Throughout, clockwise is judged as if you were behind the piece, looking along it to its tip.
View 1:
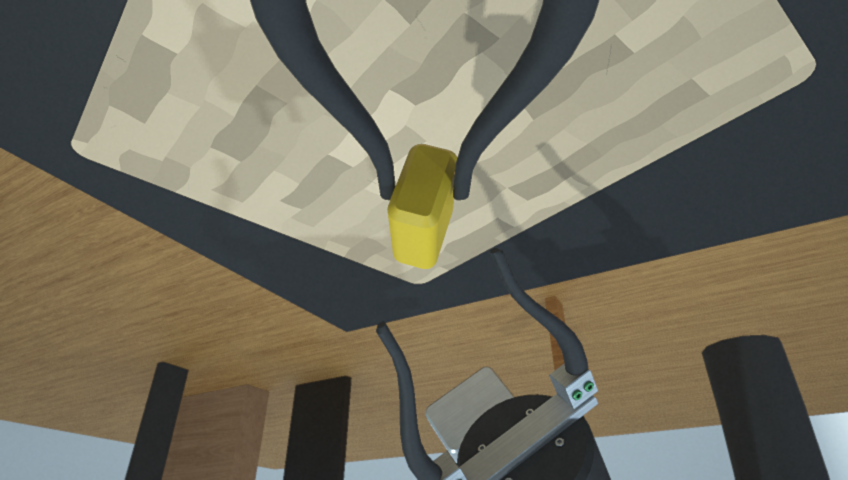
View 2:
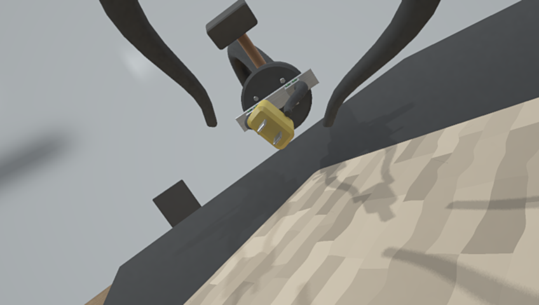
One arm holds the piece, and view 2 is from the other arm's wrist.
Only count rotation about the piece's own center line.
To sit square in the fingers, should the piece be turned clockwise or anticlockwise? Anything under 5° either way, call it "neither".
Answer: anticlockwise
